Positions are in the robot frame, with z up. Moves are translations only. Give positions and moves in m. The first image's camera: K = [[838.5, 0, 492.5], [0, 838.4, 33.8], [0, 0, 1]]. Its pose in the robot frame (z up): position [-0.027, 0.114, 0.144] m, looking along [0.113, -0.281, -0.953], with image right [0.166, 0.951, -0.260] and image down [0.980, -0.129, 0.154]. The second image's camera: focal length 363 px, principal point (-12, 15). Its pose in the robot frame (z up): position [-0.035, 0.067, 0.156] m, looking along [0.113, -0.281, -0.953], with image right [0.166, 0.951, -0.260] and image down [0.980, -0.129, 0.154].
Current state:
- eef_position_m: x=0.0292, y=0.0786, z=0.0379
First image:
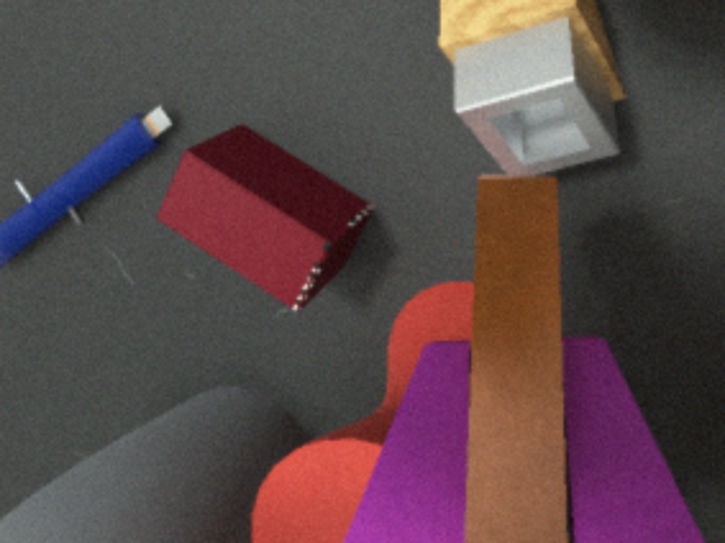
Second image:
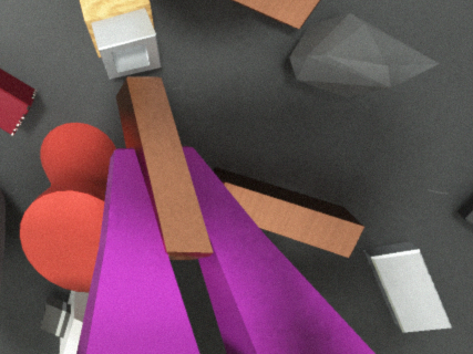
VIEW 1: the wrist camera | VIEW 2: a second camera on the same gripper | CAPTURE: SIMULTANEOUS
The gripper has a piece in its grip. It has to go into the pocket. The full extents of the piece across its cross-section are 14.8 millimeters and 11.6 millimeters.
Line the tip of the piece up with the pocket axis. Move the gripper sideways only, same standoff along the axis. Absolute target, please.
x=0.0355, y=0.0809, z=0.0320
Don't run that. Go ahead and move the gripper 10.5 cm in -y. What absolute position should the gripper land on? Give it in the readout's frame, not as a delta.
x=0.0292, y=-0.0264, z=0.0379
